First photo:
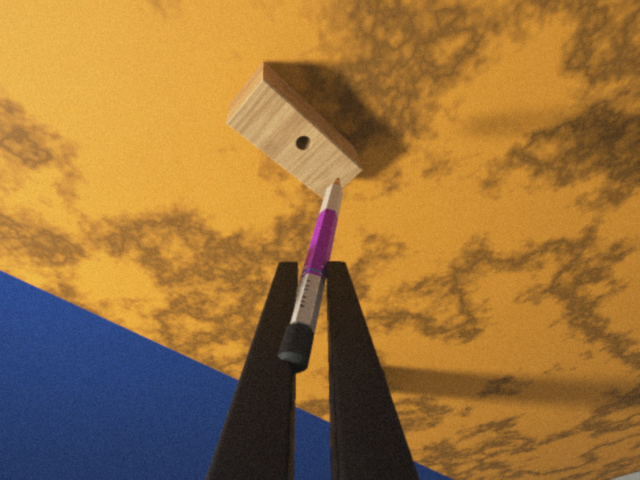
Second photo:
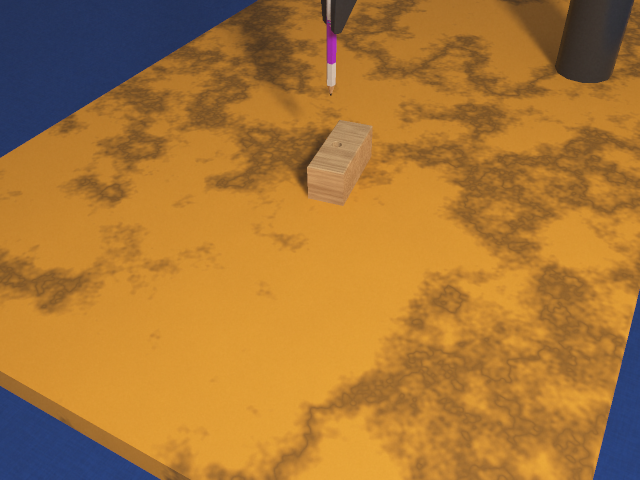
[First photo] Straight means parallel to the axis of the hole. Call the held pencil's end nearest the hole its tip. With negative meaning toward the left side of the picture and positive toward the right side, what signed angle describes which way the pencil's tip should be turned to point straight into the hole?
-13°

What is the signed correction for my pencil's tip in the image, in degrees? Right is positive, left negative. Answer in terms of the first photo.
-13°

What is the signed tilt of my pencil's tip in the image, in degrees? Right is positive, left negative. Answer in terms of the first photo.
13°

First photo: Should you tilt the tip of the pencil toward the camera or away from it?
toward

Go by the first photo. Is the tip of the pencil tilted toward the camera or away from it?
away

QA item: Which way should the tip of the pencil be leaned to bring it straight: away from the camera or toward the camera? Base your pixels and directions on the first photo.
The tip should be leaned 9° toward the camera.

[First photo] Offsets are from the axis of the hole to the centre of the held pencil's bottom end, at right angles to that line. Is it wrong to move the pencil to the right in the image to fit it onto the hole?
Yes

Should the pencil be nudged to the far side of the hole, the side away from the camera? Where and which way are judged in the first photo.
No

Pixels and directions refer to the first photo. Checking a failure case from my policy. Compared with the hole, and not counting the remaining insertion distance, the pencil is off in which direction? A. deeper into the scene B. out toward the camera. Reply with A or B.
A
